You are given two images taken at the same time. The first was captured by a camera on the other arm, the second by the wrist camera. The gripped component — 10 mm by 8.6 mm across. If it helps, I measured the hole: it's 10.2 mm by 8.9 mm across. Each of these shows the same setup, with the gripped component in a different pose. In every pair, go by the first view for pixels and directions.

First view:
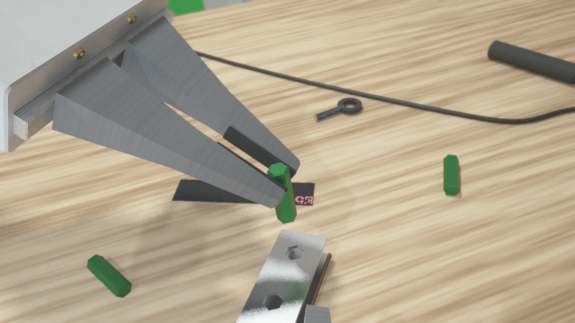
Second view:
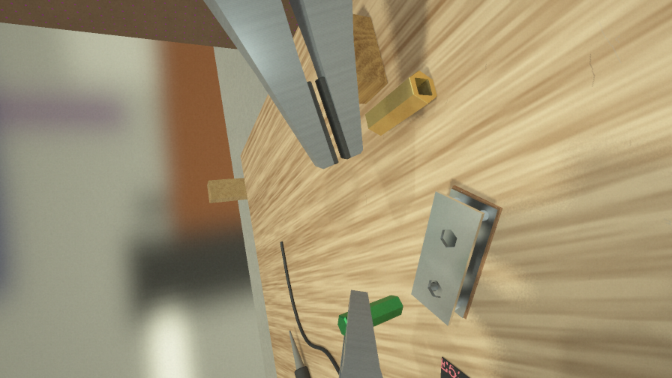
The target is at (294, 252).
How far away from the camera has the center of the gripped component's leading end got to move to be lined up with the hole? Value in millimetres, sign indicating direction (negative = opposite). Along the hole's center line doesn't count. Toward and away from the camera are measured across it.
0.0

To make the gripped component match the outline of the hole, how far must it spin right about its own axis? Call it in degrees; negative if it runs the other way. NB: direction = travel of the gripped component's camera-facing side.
0

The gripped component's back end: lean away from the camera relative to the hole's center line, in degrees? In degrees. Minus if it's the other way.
0
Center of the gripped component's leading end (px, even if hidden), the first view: (287, 217)
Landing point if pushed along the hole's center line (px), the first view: (294, 252)
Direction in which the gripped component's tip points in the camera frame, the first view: [0.14, 0.77, 0.62]

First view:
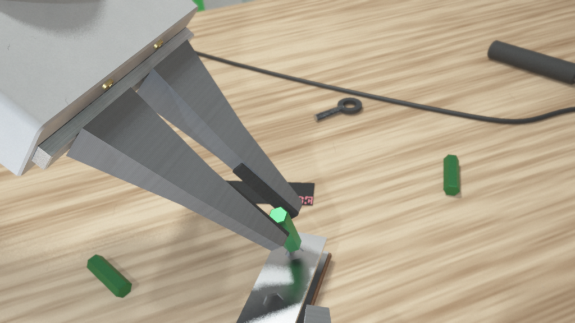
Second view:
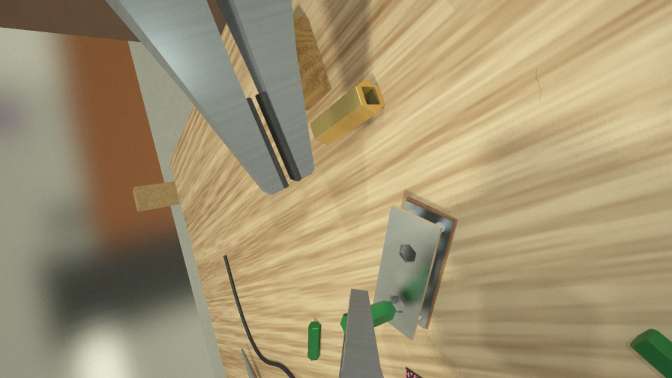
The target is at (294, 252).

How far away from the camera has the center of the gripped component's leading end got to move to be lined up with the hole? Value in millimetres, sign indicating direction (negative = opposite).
0.0

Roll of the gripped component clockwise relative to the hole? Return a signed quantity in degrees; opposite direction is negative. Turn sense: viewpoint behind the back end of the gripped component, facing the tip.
0

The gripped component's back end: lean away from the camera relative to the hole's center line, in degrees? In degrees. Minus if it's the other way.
-14
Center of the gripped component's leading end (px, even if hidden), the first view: (292, 244)
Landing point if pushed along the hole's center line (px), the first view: (294, 252)
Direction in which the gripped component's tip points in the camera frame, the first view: [0.23, 0.58, 0.78]

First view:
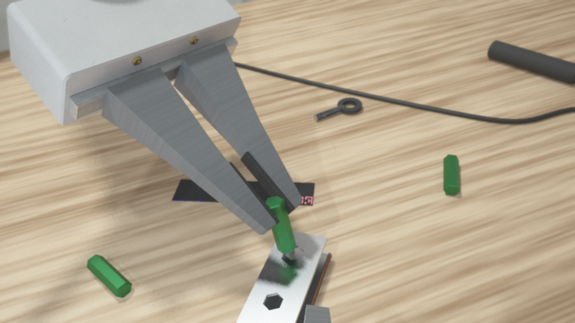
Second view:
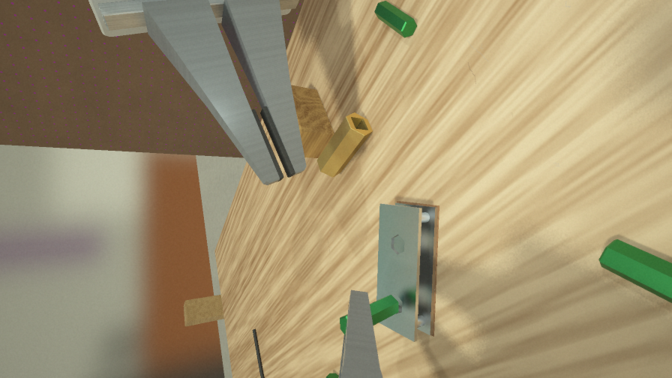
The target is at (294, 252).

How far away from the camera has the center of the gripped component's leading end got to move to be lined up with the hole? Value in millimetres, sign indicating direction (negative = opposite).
+0.5

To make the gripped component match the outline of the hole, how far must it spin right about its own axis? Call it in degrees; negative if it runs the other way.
0

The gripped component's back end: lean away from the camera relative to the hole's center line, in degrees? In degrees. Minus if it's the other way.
+7
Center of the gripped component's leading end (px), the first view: (287, 248)
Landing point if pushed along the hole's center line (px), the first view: (288, 254)
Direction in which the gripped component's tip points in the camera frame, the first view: [0.21, 0.82, 0.53]

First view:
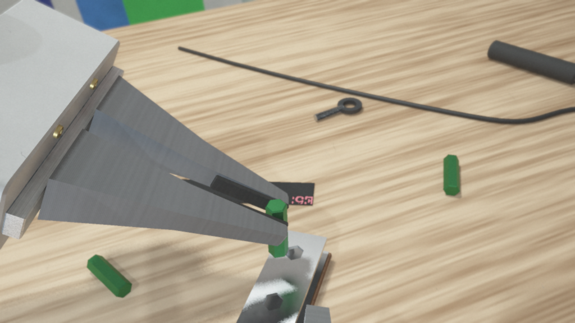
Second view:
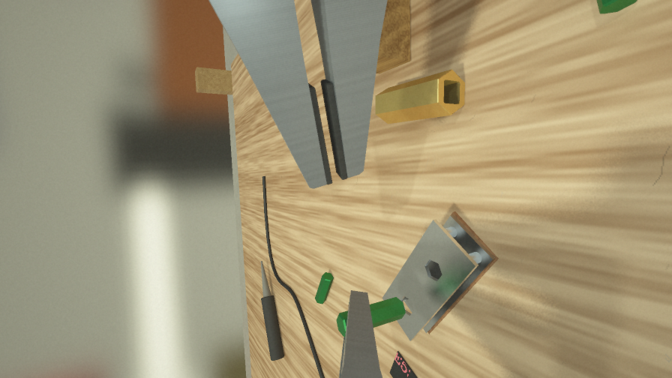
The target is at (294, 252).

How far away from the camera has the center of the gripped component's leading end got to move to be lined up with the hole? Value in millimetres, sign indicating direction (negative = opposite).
+7.6

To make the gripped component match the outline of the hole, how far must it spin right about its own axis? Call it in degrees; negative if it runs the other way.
0
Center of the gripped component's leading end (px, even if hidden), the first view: (278, 251)
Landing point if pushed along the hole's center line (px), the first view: (282, 267)
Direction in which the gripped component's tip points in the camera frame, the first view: [0.02, 0.79, 0.61]
